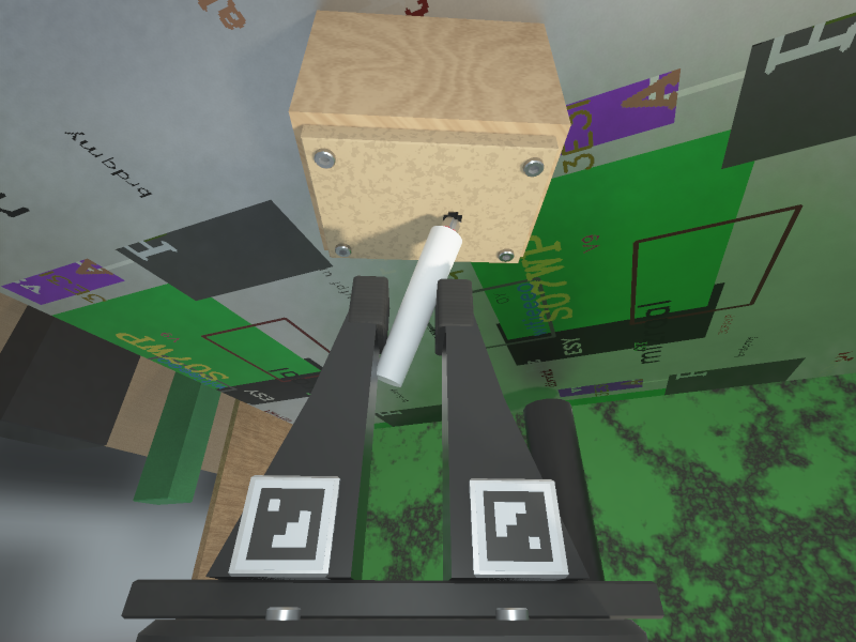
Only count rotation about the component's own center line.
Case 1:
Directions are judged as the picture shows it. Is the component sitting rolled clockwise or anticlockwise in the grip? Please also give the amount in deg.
25° anticlockwise
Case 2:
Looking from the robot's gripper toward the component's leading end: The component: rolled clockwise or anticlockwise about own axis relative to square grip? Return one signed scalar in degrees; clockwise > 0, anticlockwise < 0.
-25
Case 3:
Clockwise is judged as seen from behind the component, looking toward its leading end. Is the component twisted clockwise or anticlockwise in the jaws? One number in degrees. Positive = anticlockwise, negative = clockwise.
25
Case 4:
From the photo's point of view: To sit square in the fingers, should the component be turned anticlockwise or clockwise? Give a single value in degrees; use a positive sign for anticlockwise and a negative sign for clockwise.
-25
